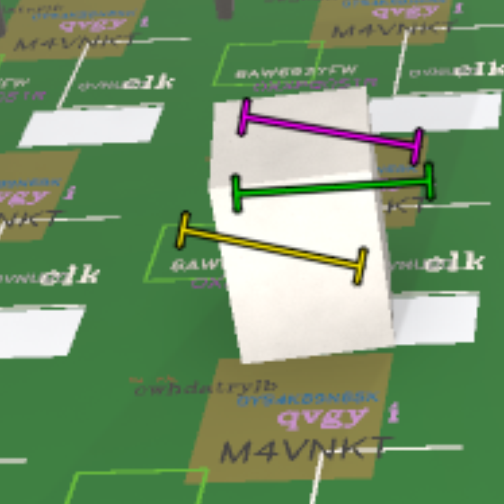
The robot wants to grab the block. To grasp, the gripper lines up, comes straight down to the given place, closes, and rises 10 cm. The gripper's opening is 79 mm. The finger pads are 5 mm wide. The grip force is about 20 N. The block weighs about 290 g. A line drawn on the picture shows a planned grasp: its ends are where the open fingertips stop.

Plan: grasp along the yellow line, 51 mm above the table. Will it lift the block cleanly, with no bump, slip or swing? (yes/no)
no
